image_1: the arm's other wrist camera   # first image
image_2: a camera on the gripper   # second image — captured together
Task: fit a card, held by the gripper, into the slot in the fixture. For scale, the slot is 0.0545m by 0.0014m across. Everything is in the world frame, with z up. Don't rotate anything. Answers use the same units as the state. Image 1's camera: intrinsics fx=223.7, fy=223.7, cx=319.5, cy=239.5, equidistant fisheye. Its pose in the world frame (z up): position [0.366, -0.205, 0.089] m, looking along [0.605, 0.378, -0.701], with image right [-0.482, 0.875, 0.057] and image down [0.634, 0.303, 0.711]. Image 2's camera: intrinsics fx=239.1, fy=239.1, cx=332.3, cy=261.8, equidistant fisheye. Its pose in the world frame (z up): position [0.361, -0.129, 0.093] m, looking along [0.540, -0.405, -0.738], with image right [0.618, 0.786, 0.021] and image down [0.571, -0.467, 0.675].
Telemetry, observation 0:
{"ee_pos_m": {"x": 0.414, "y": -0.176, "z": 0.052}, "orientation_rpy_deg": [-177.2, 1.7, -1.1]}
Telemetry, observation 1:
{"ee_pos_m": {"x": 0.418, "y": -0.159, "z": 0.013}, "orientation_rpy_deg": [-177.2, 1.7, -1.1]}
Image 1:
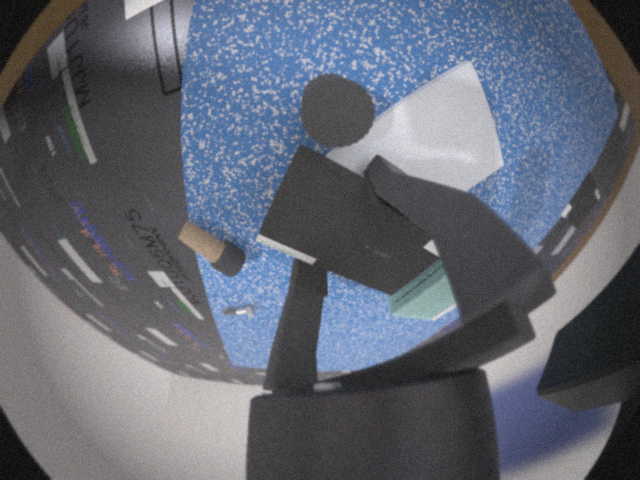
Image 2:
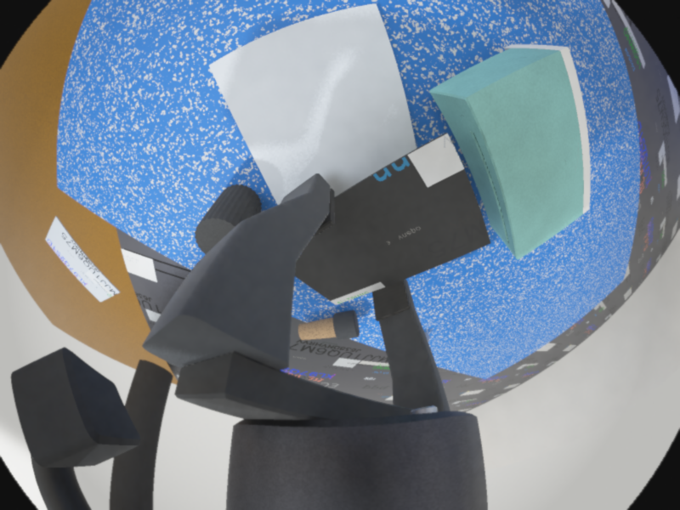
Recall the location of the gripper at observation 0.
{"x": 0.414, "y": -0.176, "z": 0.052}

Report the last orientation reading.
[-177.2, 1.7, -1.1]
